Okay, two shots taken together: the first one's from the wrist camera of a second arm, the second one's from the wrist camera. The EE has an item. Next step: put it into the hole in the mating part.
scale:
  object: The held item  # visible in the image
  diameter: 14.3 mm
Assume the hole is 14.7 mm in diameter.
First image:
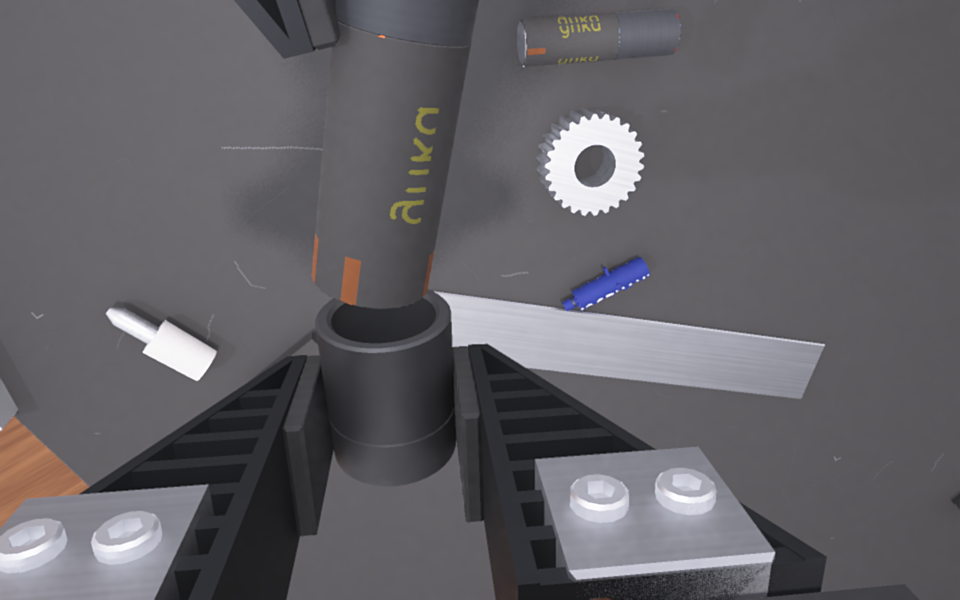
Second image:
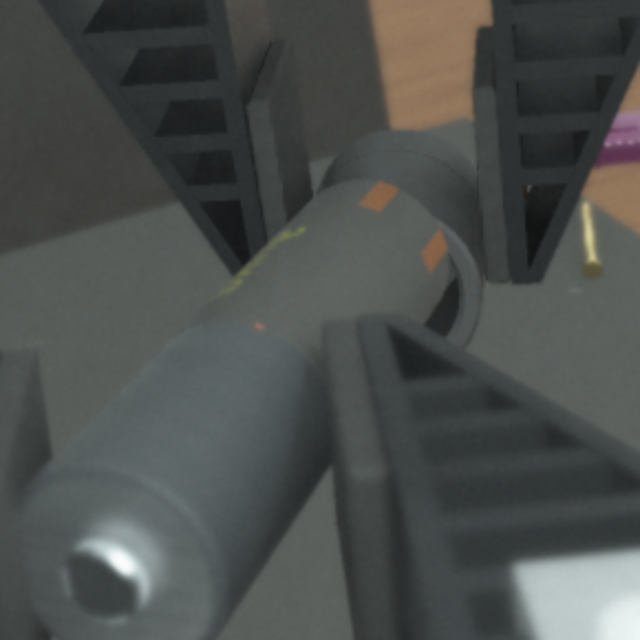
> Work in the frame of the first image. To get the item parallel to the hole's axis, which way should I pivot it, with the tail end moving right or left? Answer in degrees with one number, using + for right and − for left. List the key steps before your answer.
Tip at [370, 281]
30 mm back along its center line: [404, 28]
If it were straight, that would be at [343, 23]
The difference has a component of 59.5 px right
At about 9.75 px/mm, that's 59.5 / 9.75 = 6.1 mm
Its tail end leans asin(6.1 / 30) = 12° that way, so its tip points left
So: -12
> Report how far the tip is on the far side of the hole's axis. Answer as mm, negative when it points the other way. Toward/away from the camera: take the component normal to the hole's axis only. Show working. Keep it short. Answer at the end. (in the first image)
The first image: tip at [370, 281], hole at [383, 313]
The second image: tip at [371, 255], hole at [381, 297]
Let g be the gap along the axis, d the offset away from the first image's camera, and s the offset to the right in the first image
s ≈ -1.3 mm
In the first image it looks 4.0 mm out along the axis: 0.87 g + 0.5 d = 4.0
In the second image it looks -3.4 mm out along the axis: 0.41 g + 0.85 d + 0.34 s = -3.4
Solving: g = 9.1 mm, d = -7.9 mm
So: -7.9
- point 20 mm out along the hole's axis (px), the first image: [370, 176]
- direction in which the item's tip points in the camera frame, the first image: [-0.19, 0.87, 0.46]
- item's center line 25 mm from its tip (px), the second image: [267, 383]
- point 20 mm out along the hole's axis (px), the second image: [358, 393]
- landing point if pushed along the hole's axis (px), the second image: [381, 218]
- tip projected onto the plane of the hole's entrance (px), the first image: [376, 343]
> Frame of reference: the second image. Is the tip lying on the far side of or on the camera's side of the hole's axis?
camera's side
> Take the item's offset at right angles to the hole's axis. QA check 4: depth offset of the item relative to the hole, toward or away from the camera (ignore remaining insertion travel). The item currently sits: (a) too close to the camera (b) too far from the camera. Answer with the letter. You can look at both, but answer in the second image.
a
